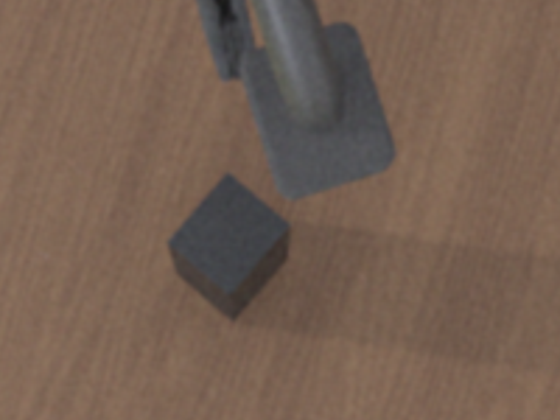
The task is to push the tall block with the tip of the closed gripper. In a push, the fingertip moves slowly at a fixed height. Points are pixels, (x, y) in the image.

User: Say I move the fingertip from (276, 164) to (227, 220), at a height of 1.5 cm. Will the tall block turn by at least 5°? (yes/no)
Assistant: yes
